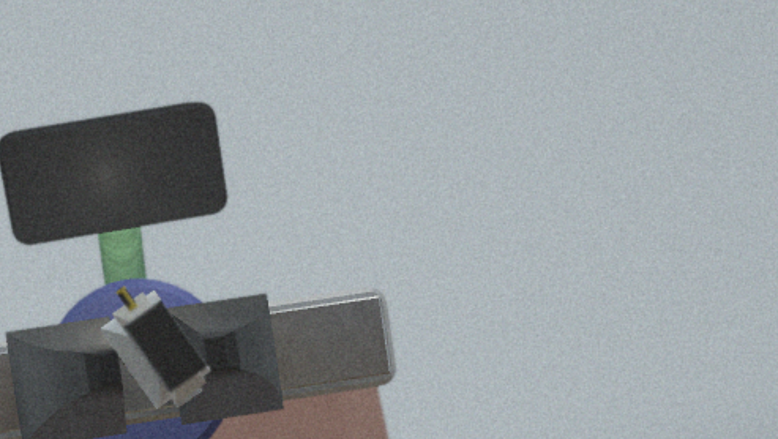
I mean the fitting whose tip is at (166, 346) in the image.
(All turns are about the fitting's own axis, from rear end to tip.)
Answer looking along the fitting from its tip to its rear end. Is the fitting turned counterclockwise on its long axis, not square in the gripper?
yes
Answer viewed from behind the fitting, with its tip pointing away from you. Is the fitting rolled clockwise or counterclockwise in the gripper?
clockwise
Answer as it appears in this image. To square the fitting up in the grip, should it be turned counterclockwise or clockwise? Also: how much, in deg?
clockwise, 27°
